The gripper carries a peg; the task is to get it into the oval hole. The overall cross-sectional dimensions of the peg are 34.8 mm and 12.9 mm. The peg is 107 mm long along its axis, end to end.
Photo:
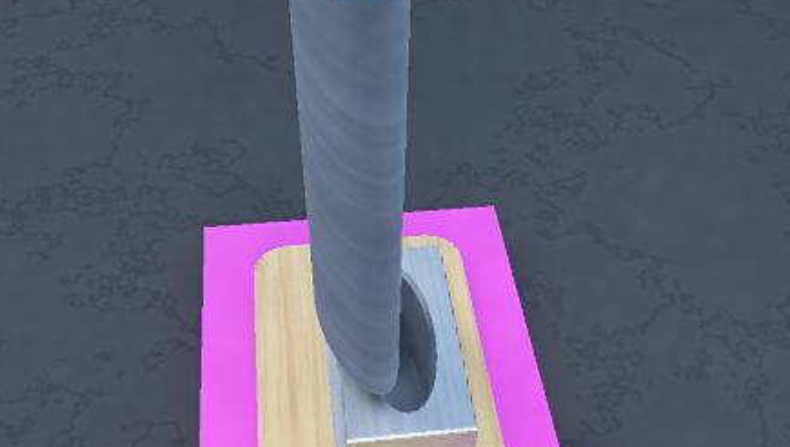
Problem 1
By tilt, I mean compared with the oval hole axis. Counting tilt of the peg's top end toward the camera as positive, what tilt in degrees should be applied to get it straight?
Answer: 2°
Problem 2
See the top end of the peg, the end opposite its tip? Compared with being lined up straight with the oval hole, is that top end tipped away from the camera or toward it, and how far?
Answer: Away from the camera, 2 degrees.
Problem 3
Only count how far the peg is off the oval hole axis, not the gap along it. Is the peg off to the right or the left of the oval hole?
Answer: It's off to the left.
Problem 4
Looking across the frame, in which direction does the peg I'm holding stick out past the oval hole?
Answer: To the left.
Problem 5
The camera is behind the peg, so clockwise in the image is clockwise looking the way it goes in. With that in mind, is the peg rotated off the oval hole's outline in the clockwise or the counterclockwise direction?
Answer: It's rotated off in the counterclockwise direction.
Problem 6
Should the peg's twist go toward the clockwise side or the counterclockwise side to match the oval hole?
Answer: clockwise
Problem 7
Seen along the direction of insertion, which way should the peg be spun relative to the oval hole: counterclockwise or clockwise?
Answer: It should be spun clockwise.
